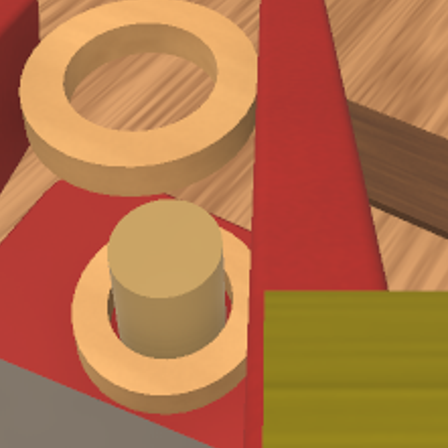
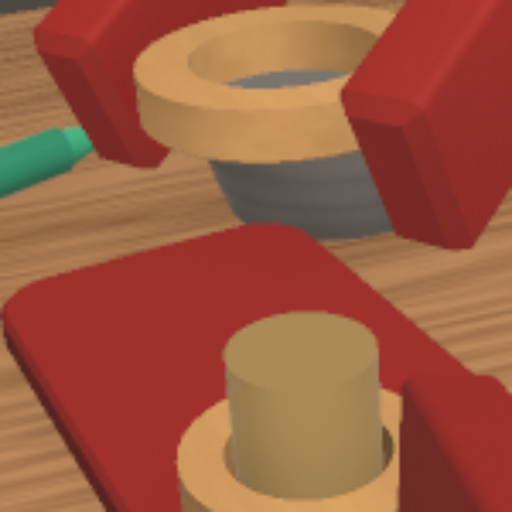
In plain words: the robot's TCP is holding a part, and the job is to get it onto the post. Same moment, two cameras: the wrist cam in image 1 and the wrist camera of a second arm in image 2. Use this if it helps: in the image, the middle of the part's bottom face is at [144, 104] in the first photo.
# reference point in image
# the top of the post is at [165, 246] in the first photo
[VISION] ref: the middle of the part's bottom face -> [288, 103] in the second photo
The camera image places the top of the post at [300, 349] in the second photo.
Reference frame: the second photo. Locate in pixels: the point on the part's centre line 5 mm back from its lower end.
[284, 56]
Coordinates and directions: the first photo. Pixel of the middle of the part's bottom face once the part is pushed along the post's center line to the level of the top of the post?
[158, 245]
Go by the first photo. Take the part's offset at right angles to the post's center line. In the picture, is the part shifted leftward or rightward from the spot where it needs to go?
It's shifted leftward.
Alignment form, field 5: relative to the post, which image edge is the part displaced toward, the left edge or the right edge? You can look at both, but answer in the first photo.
Left edge
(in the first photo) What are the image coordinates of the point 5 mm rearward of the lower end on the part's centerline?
[141, 75]
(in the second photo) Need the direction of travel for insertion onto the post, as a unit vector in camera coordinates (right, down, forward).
[0.10, 0.89, 0.44]
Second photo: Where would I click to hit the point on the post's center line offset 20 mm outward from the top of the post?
[287, 183]
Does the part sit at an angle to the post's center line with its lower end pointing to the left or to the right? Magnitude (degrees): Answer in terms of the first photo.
0 degrees
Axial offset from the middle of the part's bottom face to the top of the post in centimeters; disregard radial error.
2.92 cm
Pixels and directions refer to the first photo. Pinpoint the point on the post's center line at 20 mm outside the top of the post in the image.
[156, 153]
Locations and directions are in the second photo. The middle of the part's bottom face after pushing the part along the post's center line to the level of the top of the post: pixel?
[306, 352]
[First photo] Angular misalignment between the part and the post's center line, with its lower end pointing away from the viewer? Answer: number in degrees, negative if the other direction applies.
0
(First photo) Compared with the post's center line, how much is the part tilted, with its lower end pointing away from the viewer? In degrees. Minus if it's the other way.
0
